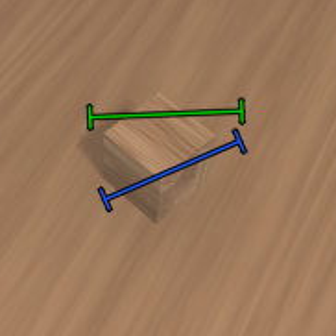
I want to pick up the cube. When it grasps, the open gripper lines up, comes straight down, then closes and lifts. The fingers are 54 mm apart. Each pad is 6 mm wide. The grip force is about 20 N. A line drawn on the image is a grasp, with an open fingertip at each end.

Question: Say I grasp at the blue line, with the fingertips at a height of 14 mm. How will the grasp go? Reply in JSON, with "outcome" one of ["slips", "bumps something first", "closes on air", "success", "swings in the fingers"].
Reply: {"outcome": "success"}
